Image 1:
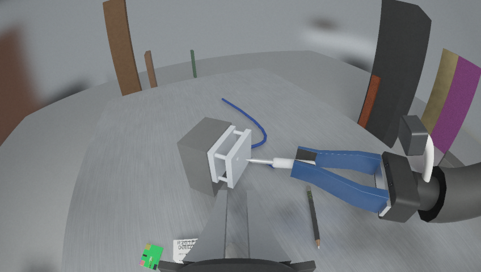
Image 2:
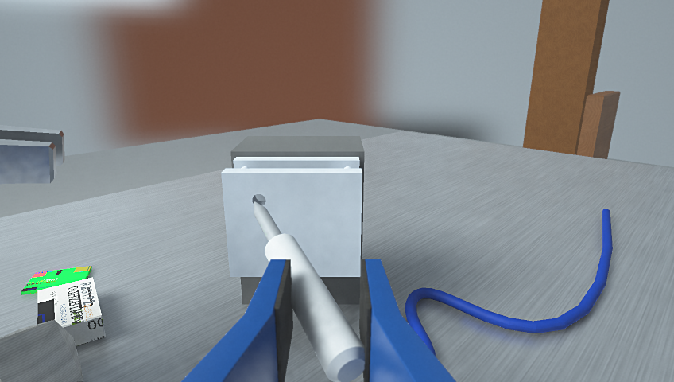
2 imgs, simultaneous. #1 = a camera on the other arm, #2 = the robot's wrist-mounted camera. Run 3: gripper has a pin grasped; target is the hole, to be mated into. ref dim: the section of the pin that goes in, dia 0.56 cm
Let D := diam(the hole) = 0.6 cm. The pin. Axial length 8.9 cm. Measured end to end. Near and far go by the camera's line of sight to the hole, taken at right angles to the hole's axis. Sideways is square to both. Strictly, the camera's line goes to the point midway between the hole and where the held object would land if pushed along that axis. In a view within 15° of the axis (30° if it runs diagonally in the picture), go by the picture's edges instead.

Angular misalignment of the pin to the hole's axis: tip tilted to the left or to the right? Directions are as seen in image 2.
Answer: Left

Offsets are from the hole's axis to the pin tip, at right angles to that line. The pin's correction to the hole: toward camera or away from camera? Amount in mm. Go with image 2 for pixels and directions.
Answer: Away from camera, 2 mm.

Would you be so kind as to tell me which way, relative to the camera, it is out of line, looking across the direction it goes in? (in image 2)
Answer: Toward the camera
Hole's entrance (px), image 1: [237, 159]
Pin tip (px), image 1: [245, 159]
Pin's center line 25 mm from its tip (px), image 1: [266, 161]
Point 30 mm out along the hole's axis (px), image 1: [261, 166]
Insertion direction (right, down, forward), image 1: [-0.91, -0.23, 0.35]
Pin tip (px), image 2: [255, 202]
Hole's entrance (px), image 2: [259, 200]
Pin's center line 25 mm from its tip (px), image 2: [273, 234]
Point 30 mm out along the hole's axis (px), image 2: [244, 226]
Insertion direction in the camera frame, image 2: [0.00, -0.30, 0.95]
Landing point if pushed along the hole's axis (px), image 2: [259, 194]
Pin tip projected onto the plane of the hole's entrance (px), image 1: [237, 157]

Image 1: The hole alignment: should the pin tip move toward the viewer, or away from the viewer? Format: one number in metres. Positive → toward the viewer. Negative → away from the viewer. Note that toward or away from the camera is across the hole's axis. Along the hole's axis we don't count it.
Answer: -0.002

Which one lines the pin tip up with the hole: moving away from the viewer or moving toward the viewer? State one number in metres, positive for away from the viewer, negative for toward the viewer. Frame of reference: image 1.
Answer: 0.002
